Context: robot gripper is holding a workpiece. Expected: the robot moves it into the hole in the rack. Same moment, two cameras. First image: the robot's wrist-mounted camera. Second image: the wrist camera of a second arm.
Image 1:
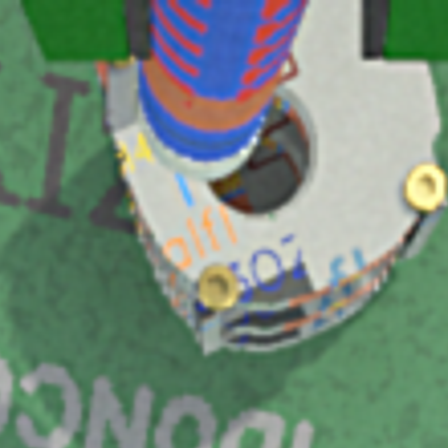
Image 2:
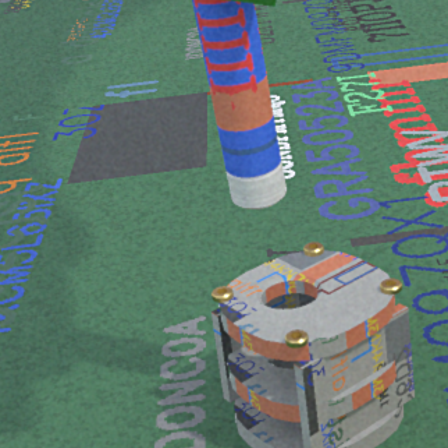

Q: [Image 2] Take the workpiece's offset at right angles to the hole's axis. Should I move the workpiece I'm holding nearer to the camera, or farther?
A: I should move it nearer.

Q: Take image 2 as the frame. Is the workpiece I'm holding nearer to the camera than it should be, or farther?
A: It's farther than it should be.
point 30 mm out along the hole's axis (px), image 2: (276, 183)
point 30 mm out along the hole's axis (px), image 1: (261, 58)
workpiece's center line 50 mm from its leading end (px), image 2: (225, 11)
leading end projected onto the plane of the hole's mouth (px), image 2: (270, 281)

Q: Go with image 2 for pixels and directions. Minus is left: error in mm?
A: -4.5 mm

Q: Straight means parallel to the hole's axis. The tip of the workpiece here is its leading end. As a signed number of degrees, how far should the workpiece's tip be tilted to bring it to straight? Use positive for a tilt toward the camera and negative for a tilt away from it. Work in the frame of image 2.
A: +5°
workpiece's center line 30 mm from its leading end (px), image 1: (217, 18)
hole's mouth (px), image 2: (289, 291)
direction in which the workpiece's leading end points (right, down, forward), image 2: [0.15, 0.90, 0.40]
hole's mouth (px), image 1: (254, 150)
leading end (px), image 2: (259, 196)
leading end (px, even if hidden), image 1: (198, 111)

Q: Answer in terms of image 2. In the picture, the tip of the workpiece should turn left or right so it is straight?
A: left

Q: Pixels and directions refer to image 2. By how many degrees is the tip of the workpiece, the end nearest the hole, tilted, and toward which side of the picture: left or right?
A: 3° to the right
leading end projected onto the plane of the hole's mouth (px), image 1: (202, 178)
